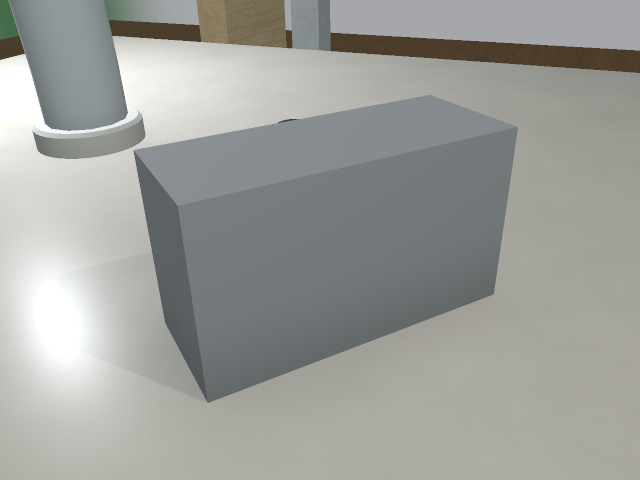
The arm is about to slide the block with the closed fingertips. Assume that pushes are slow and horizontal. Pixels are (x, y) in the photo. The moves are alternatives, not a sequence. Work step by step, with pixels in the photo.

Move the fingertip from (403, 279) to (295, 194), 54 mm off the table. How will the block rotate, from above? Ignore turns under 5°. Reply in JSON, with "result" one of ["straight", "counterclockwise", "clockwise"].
Center of mass: (332, 229)
Looking along the push, its line passes 7 mm left of the center of mass.
Pushing on the left turns it clockwise.
Answer: {"result": "clockwise"}

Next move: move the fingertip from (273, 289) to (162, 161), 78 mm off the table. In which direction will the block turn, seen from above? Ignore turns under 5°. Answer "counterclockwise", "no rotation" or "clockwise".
Center of mass: (332, 229)
Looking along the push, its line passes 64 mm left of the center of mass.
Pushing on the left turns it clockwise.
Answer: clockwise

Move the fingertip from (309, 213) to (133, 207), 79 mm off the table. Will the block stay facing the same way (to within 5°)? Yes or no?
Center of mass: (332, 229)
Looking along the push, its line passes 55 mm left of the center of mass.
Pushing on the left turns it clockwise.
Answer: No
